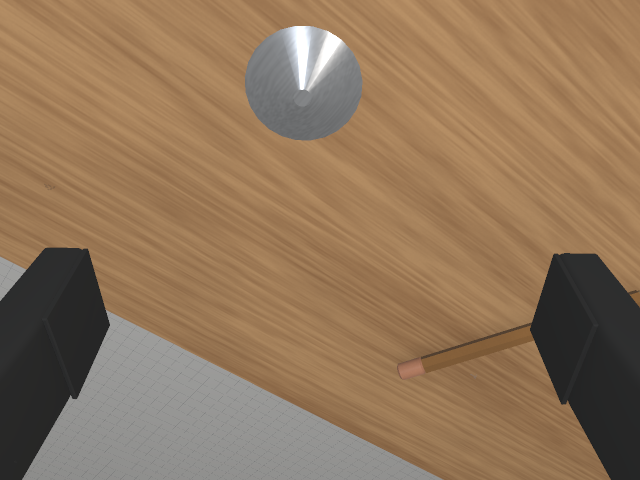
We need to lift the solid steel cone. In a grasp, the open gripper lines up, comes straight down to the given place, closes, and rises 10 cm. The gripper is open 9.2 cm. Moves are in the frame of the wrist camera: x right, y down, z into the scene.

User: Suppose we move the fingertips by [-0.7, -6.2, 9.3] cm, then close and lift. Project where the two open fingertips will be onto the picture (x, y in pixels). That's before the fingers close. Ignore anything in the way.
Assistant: [179, 101] and [424, 103]

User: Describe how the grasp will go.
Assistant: It slips out of the fingers as they lift.

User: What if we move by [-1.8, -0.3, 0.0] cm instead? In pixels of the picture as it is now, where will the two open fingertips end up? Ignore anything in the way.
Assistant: [15, 276] and [456, 280]
